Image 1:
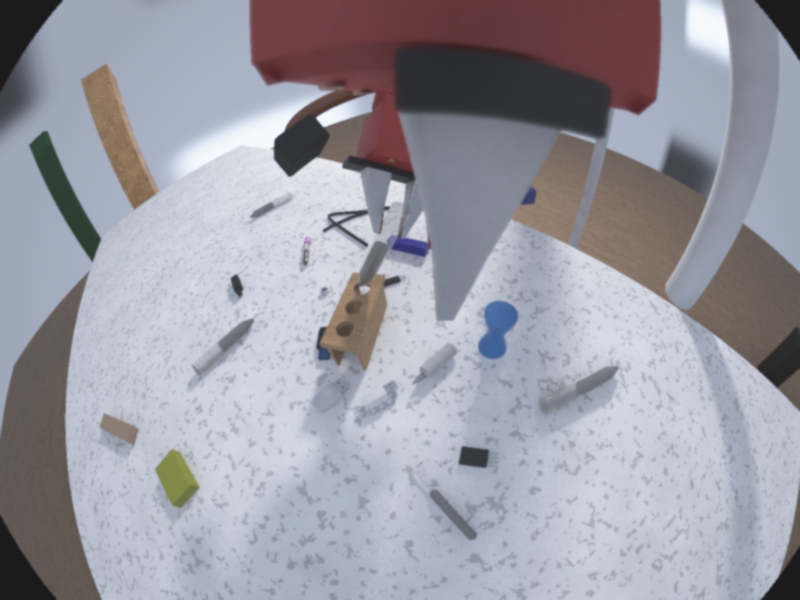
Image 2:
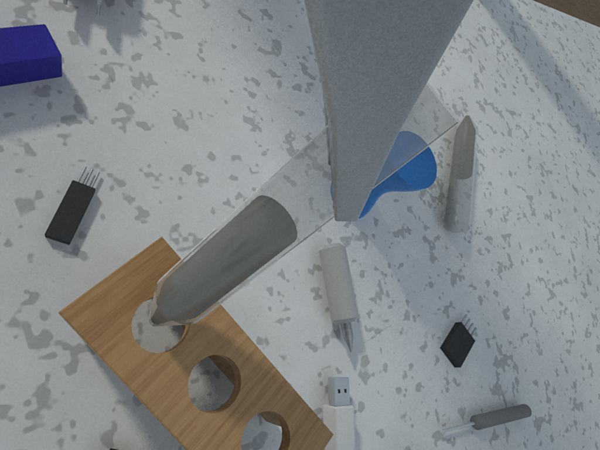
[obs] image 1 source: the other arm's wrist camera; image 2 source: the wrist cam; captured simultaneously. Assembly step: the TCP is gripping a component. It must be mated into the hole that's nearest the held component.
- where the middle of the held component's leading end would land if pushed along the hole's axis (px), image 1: x=361, y=286
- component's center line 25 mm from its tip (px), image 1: x=369, y=268
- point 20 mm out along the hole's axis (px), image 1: x=357, y=272

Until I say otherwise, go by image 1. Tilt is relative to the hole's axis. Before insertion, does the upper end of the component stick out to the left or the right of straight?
right

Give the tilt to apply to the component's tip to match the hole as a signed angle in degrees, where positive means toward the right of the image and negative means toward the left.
+27°
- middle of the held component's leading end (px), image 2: x=154, y=320
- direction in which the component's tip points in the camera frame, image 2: [-0.70, 0.55, 0.46]
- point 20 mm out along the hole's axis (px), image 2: x=176, y=318
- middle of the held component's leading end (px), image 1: x=361, y=285

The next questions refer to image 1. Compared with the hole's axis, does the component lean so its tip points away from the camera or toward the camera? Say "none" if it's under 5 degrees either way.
away

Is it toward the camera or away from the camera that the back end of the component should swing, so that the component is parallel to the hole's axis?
away
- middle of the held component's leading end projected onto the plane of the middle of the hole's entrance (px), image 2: x=154, y=320
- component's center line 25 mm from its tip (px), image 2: x=204, y=279
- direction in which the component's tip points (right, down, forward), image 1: [-0.42, 0.55, 0.72]
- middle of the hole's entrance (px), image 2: x=161, y=323
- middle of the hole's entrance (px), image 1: x=361, y=287

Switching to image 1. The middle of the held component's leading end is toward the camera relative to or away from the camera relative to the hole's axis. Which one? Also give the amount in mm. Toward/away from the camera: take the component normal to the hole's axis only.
2 mm away

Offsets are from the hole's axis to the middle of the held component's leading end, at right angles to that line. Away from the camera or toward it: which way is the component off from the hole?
away
